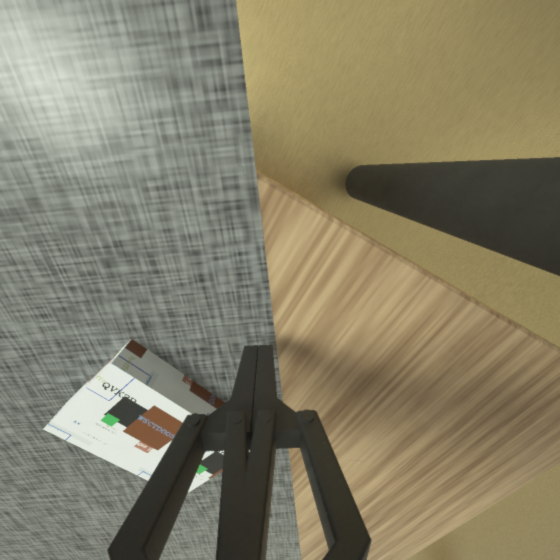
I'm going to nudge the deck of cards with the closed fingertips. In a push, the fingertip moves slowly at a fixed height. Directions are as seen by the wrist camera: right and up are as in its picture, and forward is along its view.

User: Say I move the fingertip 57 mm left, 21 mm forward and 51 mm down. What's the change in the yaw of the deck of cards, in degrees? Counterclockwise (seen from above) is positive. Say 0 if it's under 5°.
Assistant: 0

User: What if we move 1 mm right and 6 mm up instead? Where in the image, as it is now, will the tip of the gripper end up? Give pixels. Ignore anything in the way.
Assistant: [261, 341]
